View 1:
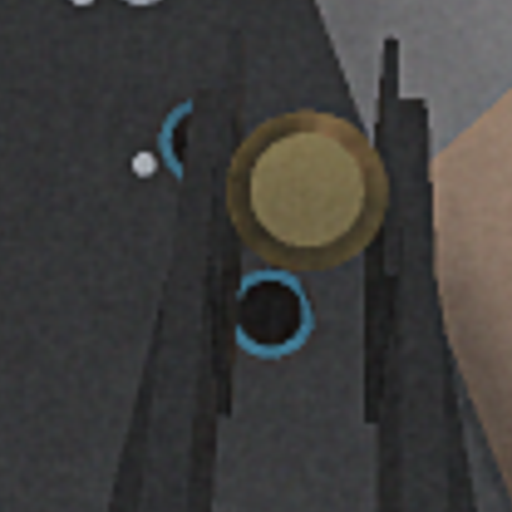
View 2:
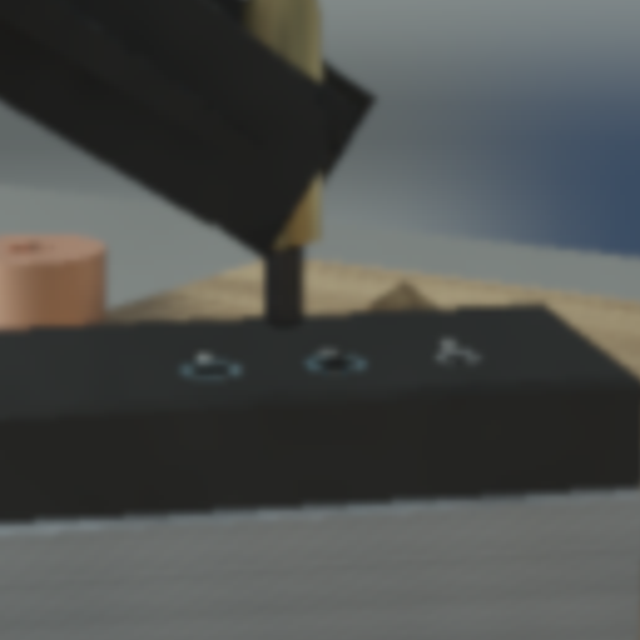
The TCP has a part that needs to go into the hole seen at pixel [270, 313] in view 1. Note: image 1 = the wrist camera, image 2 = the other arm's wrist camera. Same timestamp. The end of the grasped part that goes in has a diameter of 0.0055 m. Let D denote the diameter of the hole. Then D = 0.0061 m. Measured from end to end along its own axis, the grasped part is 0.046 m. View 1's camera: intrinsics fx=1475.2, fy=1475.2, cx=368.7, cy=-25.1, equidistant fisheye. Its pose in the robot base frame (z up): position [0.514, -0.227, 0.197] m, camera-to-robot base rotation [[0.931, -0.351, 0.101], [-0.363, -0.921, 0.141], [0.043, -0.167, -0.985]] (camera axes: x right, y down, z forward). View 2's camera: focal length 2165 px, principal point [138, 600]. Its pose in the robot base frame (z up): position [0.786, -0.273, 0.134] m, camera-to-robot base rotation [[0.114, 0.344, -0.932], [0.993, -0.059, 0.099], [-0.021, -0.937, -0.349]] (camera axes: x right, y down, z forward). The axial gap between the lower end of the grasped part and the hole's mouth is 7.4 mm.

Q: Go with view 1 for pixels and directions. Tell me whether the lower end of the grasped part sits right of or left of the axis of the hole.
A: right
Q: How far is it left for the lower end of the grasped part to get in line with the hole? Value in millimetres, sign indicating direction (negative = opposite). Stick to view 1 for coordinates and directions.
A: 3.3
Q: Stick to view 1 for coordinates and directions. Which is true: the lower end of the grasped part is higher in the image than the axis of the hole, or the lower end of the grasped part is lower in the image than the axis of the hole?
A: higher
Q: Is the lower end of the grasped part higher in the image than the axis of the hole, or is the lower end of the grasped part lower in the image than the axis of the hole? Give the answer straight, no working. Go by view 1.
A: higher
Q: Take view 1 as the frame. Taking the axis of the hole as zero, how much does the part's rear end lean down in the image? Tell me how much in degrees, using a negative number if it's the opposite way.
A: 1
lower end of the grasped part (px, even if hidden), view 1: [306, 197]
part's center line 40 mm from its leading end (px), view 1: [306, 191]
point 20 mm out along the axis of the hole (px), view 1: [263, 328]
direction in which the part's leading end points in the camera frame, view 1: [-0.04, 0.16, 0.99]
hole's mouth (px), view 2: [211, 370]
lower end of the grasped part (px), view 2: [284, 324]
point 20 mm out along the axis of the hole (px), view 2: [209, 219]
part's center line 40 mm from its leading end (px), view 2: [282, 2]
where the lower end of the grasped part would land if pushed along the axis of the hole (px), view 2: [284, 380]
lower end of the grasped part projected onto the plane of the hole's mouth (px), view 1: [306, 198]
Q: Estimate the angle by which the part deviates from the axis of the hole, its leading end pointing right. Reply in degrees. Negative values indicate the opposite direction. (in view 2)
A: 0
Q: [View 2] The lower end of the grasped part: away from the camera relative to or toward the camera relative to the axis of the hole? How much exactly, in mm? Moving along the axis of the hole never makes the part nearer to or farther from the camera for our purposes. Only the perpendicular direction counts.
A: toward, 5.4 mm
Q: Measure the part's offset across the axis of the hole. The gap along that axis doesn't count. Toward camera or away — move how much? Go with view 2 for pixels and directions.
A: 5.4 mm away from the camera.
